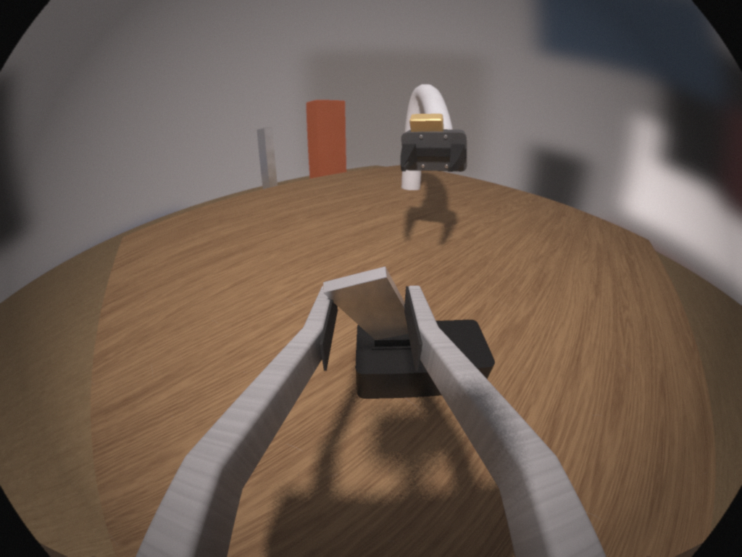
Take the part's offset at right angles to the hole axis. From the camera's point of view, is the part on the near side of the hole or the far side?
The near side.
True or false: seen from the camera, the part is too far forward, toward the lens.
True
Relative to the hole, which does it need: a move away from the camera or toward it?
away
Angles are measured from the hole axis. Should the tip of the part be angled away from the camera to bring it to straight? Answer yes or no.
no
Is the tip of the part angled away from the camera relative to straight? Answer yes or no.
yes
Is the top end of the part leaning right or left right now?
Left
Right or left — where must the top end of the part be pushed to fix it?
It must be pushed to the right.
